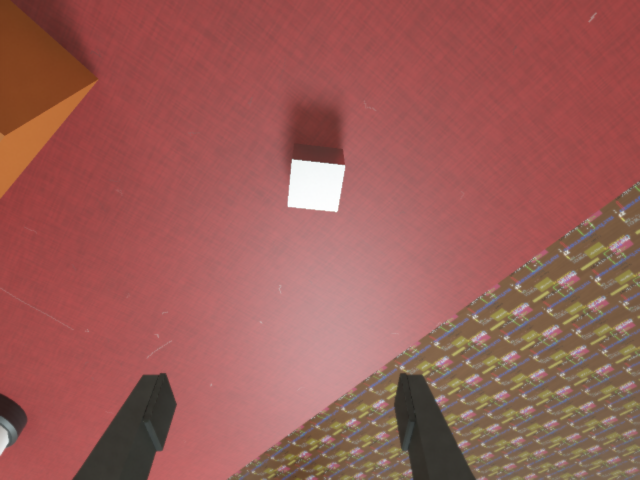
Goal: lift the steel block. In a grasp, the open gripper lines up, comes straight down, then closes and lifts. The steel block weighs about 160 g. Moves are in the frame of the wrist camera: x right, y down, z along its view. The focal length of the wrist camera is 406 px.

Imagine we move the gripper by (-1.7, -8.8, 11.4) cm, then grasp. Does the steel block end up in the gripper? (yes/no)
no
